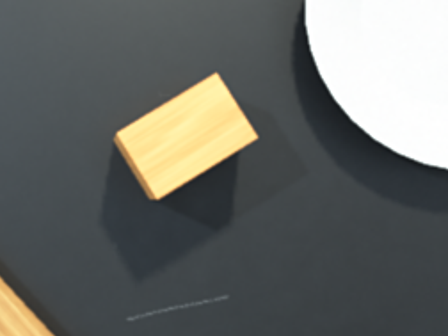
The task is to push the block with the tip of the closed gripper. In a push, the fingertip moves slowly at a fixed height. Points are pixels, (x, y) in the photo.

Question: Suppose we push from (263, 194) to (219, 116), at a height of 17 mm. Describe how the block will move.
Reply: It slides, and turns counterclockwise by about 35° (seen from above).
